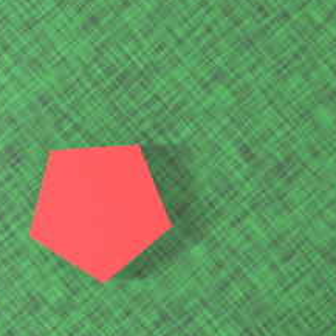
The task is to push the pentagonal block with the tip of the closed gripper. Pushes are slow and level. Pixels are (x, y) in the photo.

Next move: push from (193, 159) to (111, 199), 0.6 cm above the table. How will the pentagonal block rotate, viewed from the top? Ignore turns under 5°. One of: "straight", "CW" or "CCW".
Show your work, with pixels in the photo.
In the photo, it goes mostly left.
The center of mass is at (97, 207).
The push's line passes through the center of mass.
Pushing left, through the center of mass, slides it with almost no turn.
Answer: straight
